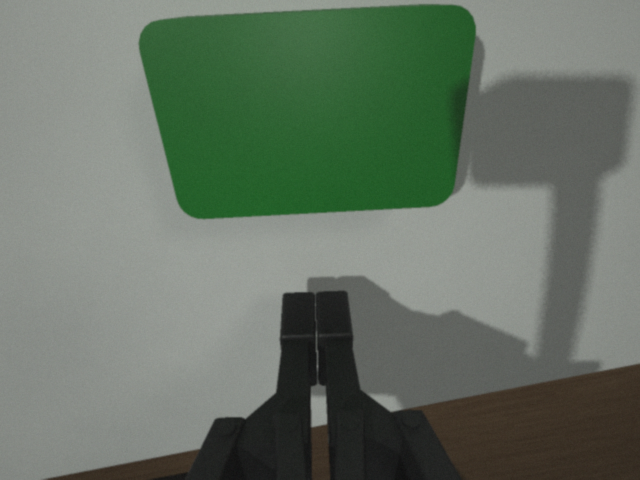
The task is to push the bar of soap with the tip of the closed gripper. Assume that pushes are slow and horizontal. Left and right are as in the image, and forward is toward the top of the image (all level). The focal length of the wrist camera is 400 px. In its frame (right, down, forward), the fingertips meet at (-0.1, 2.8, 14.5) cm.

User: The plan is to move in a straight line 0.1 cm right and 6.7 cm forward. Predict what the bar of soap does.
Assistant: It slides along with almost no turn.

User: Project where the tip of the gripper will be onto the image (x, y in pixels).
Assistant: (316, 133)

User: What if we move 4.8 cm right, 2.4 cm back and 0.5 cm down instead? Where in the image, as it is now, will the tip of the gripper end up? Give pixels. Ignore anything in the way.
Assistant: (433, 351)
